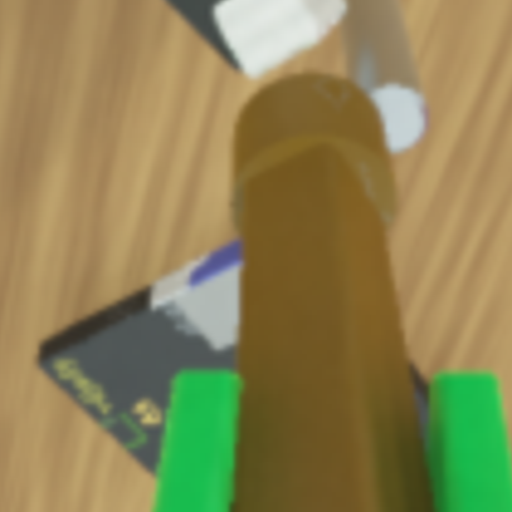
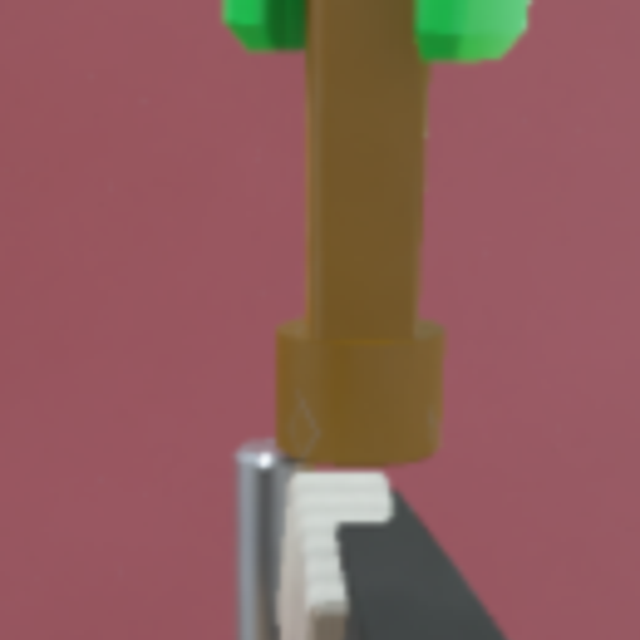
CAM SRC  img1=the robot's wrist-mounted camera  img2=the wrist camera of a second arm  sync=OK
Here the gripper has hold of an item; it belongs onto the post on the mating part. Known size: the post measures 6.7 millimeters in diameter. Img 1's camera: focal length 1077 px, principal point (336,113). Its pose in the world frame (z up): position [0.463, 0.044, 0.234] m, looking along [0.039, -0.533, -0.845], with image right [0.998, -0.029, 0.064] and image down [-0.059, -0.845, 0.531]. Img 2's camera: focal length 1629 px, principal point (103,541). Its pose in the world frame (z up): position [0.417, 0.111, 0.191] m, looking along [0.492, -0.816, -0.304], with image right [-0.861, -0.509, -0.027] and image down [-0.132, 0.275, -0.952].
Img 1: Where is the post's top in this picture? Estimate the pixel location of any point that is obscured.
(391,124)
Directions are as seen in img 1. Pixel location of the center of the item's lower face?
(309,137)
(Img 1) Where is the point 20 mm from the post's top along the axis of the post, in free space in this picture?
(422,282)
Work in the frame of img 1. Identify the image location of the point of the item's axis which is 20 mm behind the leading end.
(321,298)
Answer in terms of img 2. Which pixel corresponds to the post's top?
(274,447)
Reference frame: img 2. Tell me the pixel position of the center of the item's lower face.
(357,447)
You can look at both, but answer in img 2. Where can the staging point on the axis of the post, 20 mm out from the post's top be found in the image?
(275,196)
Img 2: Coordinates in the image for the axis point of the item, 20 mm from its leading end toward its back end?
(363,190)
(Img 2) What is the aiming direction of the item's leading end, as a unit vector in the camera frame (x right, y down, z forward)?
[0.03, 0.95, 0.30]
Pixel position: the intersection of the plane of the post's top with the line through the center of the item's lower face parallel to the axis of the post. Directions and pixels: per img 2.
(357,455)
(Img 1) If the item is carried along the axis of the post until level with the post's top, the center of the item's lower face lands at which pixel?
(309,132)
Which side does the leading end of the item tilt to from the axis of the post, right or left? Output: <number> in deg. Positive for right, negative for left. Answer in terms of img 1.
0
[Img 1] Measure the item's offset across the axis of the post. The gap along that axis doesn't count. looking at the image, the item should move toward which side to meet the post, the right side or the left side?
the right side
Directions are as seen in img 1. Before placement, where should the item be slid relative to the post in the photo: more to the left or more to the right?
It should be slid more to the right.
